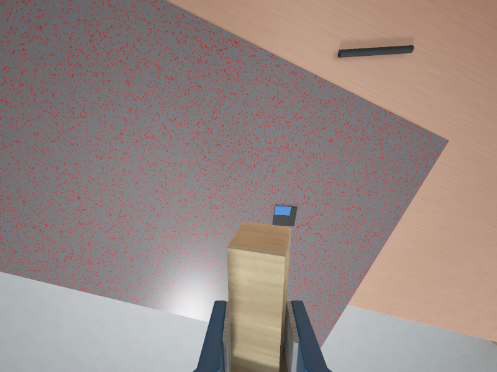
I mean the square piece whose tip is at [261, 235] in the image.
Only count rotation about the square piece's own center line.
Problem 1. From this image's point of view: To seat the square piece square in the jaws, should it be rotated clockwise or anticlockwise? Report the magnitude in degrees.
15 deg anticlockwise

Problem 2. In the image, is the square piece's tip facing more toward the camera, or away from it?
Toward
